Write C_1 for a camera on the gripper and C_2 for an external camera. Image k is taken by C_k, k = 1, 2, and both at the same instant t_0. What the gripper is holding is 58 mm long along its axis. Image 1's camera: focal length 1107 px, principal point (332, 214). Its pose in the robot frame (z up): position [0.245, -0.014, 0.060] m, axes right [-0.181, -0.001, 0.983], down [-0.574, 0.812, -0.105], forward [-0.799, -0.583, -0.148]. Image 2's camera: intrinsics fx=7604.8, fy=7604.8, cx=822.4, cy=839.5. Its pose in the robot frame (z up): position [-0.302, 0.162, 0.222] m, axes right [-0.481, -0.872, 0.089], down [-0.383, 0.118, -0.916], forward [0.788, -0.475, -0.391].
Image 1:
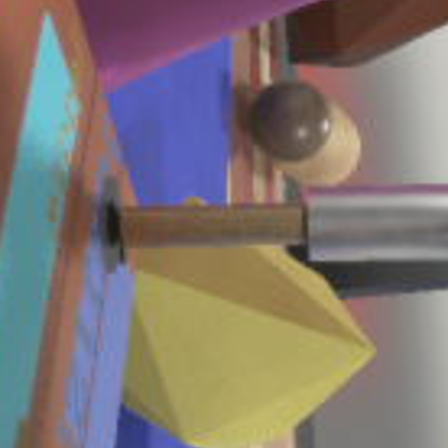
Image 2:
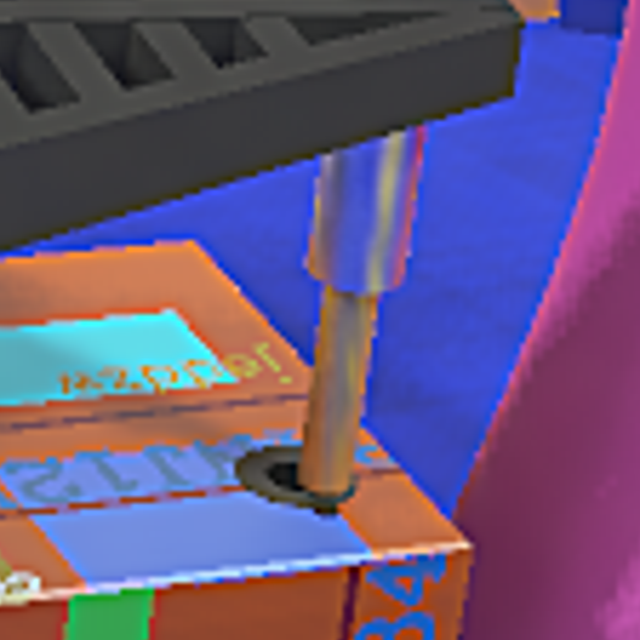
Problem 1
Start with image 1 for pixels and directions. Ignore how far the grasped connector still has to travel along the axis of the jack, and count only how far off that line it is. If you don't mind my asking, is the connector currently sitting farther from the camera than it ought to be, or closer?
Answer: farther
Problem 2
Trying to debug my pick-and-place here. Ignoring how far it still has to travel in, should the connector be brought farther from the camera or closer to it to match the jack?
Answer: Closer
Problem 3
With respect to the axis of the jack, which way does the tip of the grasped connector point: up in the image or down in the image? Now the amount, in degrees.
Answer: 0 degrees
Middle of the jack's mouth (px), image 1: (111, 224)
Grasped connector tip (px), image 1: (118, 227)
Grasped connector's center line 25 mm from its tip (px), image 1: (384, 222)
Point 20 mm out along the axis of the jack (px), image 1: (328, 220)
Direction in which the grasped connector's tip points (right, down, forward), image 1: [-1.00, 0.02, 0.02]
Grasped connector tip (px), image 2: (322, 487)
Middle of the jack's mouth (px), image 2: (295, 477)
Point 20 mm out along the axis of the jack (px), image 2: (331, 235)
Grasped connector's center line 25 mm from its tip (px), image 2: (367, 183)
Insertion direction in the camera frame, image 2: [-0.16, 0.85, 0.51]
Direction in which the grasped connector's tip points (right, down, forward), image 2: [-0.16, 0.85, 0.50]
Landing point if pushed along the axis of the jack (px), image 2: (322, 489)
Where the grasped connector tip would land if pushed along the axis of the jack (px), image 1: (116, 227)
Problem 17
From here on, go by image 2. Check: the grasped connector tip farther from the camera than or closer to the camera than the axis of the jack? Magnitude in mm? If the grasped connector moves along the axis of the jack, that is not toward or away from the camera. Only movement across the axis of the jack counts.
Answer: Closer, 1 mm
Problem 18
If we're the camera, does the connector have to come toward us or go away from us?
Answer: away from us
